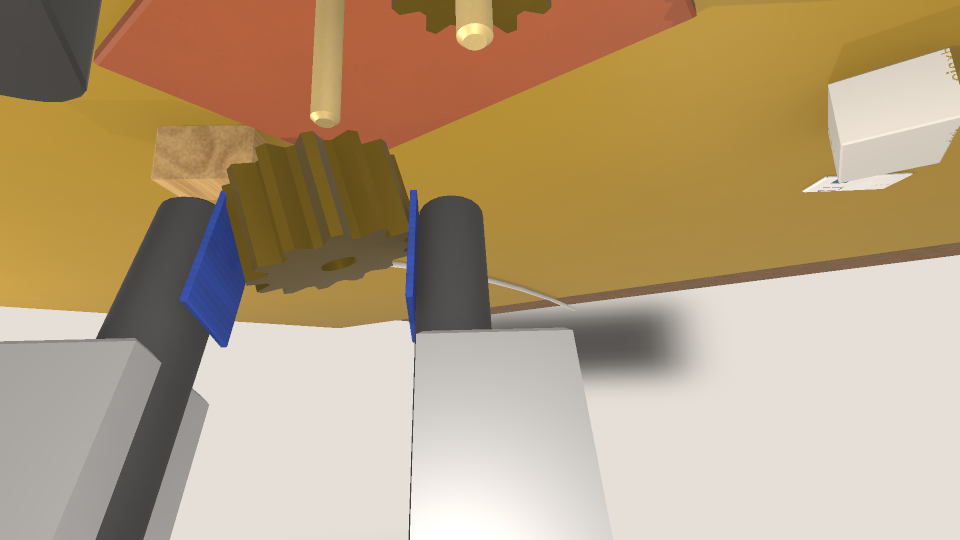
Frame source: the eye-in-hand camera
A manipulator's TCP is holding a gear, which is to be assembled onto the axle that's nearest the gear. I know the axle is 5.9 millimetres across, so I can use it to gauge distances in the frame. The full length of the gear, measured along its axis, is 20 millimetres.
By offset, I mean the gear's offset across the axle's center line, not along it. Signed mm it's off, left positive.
1.7 mm

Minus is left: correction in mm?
1.7 mm

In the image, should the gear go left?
No

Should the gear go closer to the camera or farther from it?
Closer

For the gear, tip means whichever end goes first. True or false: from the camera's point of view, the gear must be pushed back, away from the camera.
False

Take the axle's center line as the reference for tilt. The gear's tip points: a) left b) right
a

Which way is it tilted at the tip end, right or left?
left

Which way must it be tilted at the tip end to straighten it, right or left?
right
